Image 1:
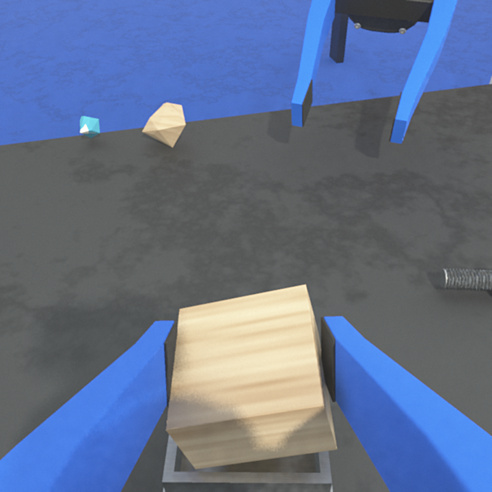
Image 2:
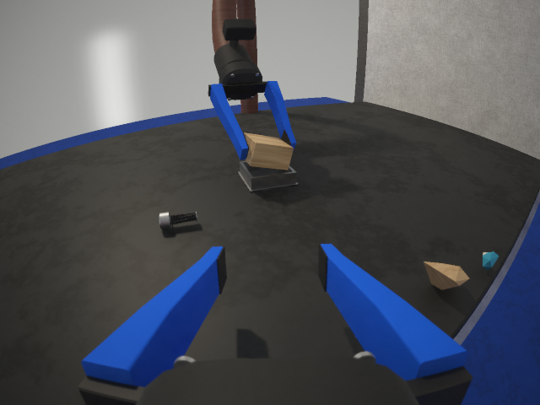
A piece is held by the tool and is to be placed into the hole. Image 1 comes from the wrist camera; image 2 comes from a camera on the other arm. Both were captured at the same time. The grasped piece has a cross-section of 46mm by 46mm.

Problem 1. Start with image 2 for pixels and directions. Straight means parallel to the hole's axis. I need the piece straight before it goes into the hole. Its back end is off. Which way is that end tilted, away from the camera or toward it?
Away from the camera.
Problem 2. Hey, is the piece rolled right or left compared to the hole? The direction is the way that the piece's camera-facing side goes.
right
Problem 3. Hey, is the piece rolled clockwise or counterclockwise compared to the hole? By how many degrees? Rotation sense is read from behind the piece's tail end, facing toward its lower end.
counterclockwise, 1.9°
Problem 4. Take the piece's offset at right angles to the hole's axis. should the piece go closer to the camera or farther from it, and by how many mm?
farther from the camera, 2 mm
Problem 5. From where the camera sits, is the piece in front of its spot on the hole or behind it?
in front
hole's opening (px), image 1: [247, 406]
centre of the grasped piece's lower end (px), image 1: [261, 395]
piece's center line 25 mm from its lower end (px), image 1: [243, 353]
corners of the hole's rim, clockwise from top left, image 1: [189, 351], [308, 352], [320, 472], [173, 471]
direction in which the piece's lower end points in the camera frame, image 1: [0.26, 0.72, 0.64]
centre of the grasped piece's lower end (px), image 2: [262, 161]
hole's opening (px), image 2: [266, 166]
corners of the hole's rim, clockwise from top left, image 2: [242, 162], [278, 158], [293, 171], [253, 177]
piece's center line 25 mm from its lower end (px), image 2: [267, 141]
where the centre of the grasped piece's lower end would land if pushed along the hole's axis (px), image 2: [262, 167]
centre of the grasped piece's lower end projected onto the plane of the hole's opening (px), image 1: [261, 406]
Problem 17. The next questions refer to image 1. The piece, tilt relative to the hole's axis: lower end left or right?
right
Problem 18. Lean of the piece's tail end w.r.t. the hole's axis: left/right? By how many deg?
left, 13.8°
